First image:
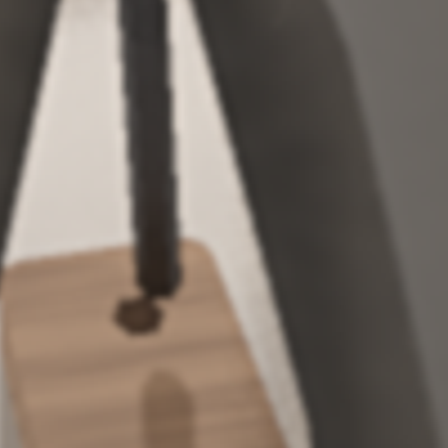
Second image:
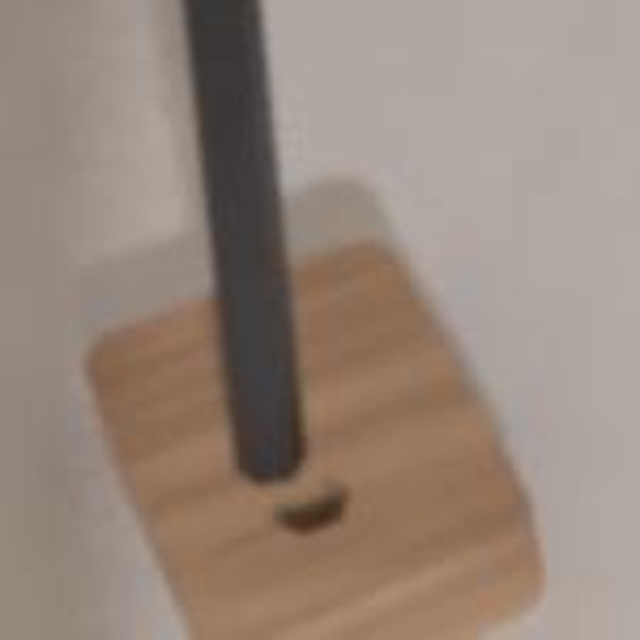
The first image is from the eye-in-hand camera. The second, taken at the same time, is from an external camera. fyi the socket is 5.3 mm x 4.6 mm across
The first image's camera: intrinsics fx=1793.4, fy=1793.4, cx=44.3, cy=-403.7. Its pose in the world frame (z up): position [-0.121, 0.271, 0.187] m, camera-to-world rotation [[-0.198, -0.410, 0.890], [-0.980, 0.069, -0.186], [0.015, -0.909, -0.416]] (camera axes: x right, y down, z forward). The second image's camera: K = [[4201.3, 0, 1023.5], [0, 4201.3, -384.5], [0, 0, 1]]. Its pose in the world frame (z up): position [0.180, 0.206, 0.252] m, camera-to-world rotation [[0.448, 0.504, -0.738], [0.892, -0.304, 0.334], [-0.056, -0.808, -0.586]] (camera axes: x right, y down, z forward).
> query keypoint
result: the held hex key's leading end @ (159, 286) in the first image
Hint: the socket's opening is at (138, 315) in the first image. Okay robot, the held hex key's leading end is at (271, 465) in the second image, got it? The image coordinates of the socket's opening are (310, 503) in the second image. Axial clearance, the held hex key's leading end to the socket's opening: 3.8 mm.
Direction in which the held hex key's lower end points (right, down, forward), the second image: [-0.02, 0.84, 0.55]
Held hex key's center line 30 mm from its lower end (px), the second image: (230, 83)
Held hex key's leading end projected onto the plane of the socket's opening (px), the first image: (157, 317)
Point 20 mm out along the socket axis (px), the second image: (257, 270)
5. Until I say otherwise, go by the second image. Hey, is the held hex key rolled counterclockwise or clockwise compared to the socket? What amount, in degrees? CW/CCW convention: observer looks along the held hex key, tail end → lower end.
Clockwise, 13°
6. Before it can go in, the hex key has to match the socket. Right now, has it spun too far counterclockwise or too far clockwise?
clockwise
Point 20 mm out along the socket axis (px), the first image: (146, 146)
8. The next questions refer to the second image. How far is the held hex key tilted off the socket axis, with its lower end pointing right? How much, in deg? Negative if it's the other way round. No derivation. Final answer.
-5
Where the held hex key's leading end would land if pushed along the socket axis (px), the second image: (281, 508)
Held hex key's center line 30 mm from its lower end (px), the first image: (143, 26)
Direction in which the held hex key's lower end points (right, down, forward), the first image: [0.07, 0.90, 0.44]
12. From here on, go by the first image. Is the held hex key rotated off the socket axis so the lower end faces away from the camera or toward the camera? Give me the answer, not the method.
Away
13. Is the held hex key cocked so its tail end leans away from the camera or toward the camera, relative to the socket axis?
Toward
